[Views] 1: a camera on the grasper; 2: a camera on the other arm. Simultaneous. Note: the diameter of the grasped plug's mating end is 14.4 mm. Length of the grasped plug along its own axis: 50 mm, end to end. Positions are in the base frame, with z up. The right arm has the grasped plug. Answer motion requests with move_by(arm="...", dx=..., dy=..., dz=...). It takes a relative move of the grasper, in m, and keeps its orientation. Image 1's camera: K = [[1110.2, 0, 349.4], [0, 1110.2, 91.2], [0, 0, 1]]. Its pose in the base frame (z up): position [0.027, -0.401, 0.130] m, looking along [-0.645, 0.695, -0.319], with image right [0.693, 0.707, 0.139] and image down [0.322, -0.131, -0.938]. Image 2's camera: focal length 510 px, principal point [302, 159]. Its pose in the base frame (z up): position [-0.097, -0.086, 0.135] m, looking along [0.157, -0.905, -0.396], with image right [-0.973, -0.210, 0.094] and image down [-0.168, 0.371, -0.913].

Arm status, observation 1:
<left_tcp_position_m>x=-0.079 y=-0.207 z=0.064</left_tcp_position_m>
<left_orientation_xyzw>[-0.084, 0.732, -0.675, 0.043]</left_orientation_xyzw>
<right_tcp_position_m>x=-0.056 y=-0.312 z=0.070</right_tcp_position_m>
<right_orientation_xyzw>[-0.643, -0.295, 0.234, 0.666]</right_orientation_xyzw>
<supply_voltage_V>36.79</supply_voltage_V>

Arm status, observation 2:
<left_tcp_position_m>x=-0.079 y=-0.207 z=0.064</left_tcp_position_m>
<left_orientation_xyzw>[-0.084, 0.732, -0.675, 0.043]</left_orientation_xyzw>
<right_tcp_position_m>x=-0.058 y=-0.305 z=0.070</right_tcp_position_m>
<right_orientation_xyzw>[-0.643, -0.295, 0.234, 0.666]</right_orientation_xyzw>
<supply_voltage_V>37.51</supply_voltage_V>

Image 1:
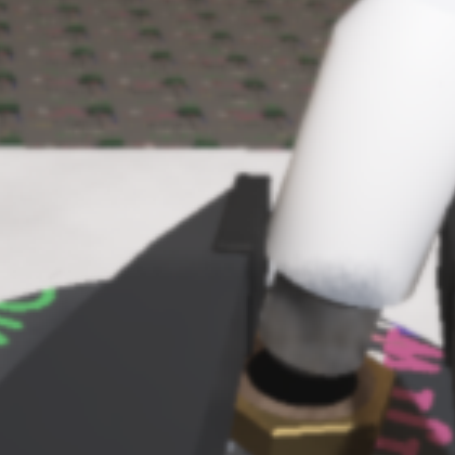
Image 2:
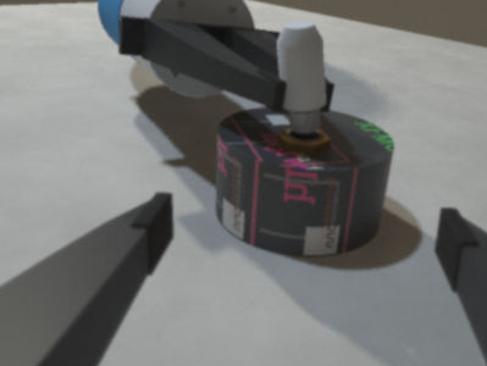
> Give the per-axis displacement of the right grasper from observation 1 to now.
x=-0.002 y=0.007 z=0.000
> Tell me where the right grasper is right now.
x=-0.058 y=-0.305 z=0.070
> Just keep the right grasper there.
move_by(arm="right", dx=0.000, dy=0.000, dz=0.000)
